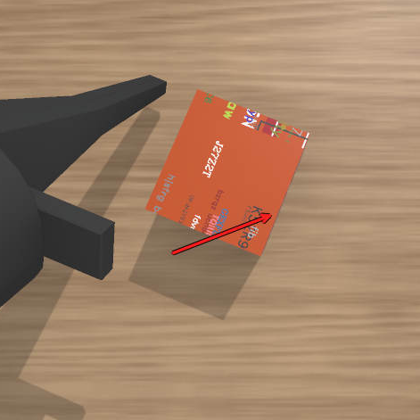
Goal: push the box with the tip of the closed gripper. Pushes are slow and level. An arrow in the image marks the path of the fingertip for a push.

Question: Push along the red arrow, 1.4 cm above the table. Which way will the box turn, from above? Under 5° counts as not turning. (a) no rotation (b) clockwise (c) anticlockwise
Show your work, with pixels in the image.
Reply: The push goes from (173, 252) to (269, 215).
In the image, it goes mostly right.
The center of mass is at (233, 179).
The push's line passes below the center of mass.
Pushing right, below the center of mass, turns it counterclockwise.
Answer: c
